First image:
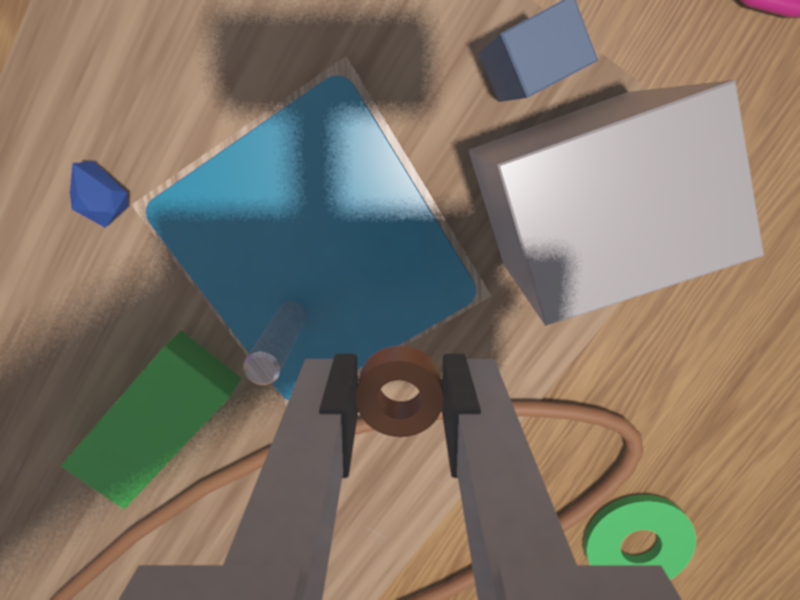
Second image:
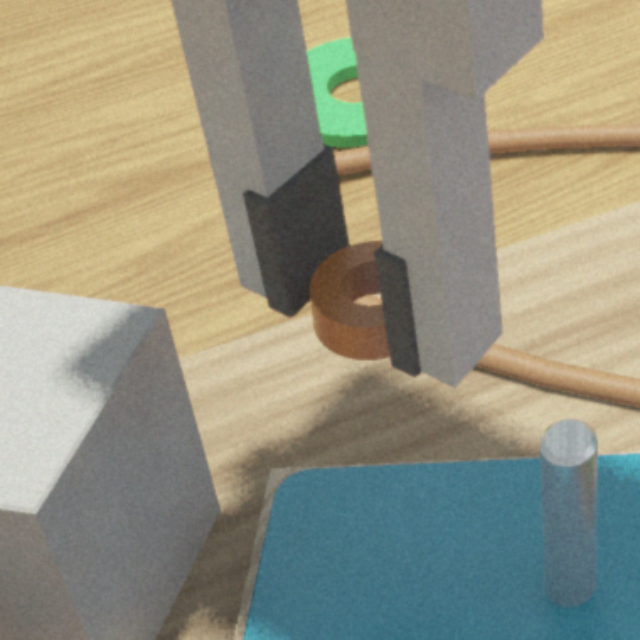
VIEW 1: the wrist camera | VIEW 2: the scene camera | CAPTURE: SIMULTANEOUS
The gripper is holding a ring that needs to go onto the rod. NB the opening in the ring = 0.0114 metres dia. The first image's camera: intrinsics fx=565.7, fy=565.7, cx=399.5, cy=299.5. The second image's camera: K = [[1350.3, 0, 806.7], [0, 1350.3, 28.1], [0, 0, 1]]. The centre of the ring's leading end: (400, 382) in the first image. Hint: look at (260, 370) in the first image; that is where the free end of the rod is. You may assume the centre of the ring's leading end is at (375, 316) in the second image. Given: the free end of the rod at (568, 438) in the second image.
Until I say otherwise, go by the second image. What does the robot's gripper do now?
Swing the ring's rear end 3.2° left, pivoting on its leading end. Shift the ring 33.9 mm right and 24.4 mm toward the camera. Then slide it straight on.
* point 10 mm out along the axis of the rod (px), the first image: (252, 385)
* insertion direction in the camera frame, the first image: [0.01, -0.31, 0.95]
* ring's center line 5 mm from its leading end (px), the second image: (374, 297)
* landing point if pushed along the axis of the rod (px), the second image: (381, 363)
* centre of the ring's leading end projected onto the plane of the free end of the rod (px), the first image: (400, 361)
